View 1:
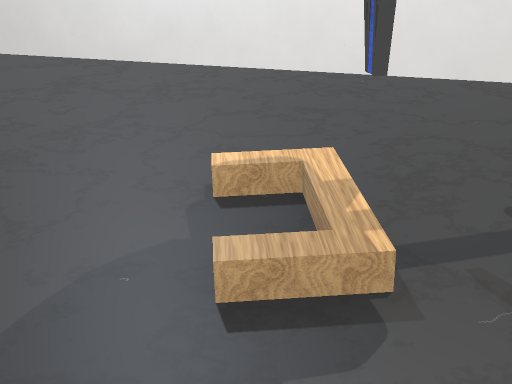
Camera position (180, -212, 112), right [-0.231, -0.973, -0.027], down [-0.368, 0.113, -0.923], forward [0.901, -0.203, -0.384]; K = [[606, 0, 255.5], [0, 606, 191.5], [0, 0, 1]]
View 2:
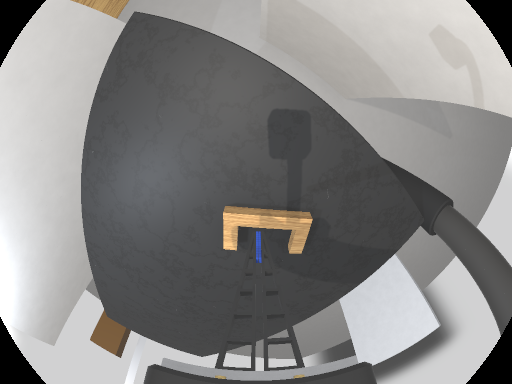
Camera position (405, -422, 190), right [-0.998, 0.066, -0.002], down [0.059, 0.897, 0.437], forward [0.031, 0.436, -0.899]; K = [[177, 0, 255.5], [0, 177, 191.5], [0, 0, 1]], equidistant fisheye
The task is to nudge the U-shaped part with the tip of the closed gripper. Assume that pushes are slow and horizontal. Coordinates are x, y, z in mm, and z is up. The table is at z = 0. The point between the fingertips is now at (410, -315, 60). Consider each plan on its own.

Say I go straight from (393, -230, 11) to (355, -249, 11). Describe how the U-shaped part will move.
It slides, and turns counterclockwise by about 15° (seen from above).

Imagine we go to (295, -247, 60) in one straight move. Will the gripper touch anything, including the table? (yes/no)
no

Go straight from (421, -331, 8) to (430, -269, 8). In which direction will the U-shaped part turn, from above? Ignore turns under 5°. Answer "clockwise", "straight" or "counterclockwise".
counterclockwise

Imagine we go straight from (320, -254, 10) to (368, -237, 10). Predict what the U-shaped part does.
It slides, and turns clockwise by about 15° (seen from above).

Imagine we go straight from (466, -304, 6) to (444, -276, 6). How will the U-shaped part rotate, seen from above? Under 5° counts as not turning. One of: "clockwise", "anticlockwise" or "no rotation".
anticlockwise

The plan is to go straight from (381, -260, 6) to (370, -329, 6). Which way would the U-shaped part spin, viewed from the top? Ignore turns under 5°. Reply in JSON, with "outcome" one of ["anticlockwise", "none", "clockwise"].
{"outcome": "anticlockwise"}

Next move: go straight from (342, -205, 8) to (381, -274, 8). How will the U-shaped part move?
It slides, and turns counterclockwise by about 15° (seen from above).

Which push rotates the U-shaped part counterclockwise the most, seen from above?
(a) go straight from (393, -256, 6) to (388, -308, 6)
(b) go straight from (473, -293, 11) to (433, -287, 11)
(a)

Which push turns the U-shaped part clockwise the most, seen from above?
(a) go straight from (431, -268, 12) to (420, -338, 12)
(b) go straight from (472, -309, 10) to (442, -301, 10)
(a)
